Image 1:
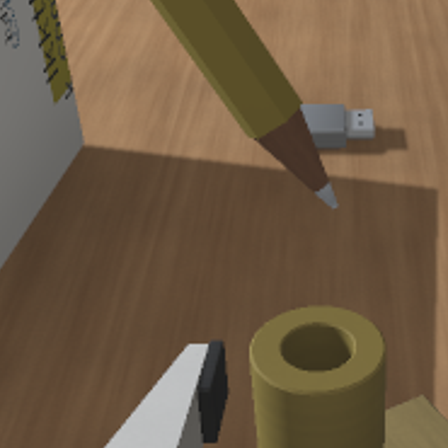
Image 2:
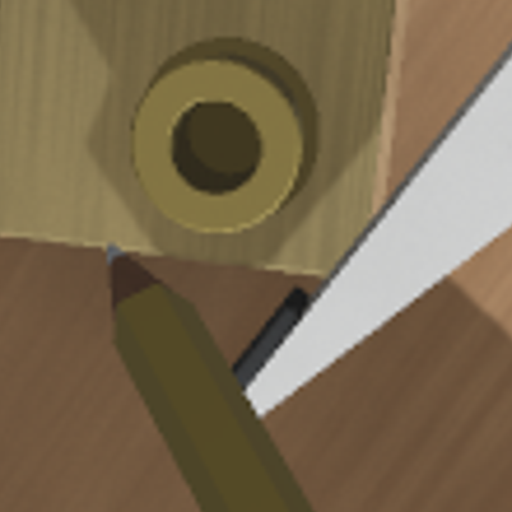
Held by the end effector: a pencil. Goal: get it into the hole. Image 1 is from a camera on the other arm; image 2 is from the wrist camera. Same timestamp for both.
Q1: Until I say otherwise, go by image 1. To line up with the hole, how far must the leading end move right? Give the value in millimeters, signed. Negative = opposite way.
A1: -3.0

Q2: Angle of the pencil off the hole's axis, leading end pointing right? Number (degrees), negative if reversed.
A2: 32

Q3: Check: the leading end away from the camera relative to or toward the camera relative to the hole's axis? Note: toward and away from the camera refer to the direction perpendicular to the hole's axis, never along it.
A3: Away

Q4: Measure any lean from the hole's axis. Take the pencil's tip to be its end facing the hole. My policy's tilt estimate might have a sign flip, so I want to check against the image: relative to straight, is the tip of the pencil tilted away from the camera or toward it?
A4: The tip is tilted toward the camera.
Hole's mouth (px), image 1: (318, 346)
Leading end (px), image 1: (335, 206)
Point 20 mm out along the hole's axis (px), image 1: (313, 224)
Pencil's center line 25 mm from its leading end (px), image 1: (231, 56)
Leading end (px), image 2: (110, 247)
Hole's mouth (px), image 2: (215, 146)
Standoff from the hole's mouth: 13.8 mm
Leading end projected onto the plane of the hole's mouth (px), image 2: (123, 235)
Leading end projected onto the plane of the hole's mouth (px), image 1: (336, 285)

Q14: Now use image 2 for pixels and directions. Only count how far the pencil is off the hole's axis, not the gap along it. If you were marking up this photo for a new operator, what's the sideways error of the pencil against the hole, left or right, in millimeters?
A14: Left, 10.7 mm

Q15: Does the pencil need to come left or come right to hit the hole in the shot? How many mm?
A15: Right, 10.7 mm
